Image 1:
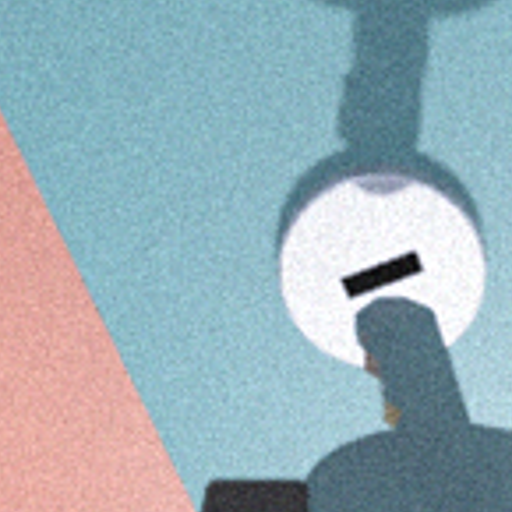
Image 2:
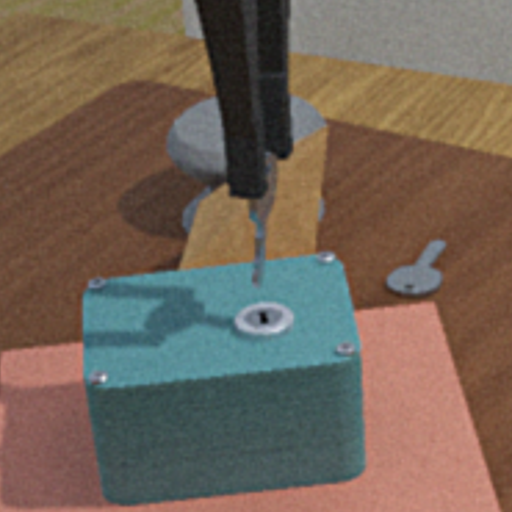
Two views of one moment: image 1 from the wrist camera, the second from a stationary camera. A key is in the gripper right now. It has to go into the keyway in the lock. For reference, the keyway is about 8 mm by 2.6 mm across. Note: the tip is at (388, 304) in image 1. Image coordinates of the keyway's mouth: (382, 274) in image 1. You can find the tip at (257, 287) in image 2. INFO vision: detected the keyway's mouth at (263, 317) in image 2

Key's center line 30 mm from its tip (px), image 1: (439, 484)
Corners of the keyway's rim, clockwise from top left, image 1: (337, 277), (416, 247), (427, 271), (348, 301)
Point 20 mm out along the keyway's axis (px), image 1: (375, 362)
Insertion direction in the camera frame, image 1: [0.00, -0.29, 0.96]
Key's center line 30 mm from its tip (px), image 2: (262, 201)
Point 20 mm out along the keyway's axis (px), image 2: (259, 265)
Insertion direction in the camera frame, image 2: [0.11, 0.78, 0.62]
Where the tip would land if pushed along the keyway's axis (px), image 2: (259, 315)
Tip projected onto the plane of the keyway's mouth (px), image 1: (391, 259)
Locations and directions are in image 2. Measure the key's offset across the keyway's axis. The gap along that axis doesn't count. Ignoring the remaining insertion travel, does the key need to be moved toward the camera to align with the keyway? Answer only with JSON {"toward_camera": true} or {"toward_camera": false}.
{"toward_camera": true}
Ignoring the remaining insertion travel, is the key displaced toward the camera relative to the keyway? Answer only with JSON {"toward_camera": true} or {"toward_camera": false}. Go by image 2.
{"toward_camera": false}
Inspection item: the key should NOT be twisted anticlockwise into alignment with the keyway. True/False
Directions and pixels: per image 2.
False
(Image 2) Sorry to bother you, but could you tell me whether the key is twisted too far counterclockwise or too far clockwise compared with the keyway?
Clockwise
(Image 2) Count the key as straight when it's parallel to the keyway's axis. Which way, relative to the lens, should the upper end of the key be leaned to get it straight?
Toward the lens
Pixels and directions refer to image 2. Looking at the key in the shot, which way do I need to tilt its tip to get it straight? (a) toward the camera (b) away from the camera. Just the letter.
b
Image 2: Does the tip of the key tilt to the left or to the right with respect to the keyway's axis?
Left
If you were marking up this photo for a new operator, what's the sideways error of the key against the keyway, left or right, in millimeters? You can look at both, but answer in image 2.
Left, 1.2 mm
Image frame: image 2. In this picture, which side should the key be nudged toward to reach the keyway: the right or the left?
It should be nudged toward the right.
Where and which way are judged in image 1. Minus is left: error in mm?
0.8 mm
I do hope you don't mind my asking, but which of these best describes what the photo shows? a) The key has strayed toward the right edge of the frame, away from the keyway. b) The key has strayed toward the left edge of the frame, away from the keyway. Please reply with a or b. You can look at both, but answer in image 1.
a
